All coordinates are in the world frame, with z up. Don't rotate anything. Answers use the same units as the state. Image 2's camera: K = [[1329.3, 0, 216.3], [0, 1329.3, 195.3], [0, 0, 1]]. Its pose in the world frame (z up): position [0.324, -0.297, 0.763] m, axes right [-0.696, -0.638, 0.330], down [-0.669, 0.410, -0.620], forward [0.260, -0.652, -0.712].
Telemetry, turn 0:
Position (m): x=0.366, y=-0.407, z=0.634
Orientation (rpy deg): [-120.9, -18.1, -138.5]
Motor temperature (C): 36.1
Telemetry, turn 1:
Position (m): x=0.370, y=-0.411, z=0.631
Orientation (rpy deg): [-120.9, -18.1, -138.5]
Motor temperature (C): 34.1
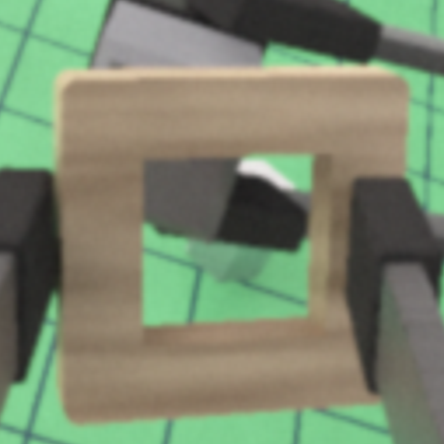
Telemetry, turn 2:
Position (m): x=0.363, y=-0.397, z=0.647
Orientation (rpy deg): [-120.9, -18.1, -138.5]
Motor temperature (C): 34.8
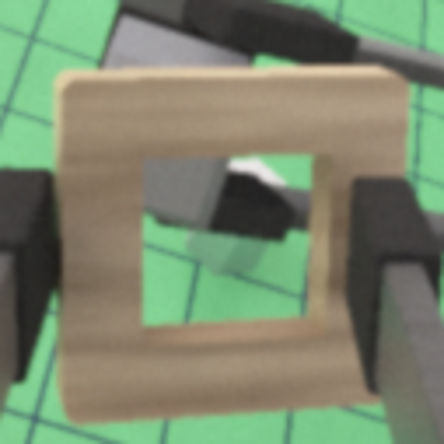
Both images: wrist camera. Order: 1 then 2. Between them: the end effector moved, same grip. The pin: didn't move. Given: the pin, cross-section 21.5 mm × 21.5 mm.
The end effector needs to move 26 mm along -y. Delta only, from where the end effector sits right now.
x=0.000, y=-0.026, z=0.000
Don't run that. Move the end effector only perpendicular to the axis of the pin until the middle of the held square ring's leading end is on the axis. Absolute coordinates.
x=0.371, y=-0.392, z=0.647
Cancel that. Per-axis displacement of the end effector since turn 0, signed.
x=-0.003, y=0.010, z=0.013
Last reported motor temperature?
34.8 C
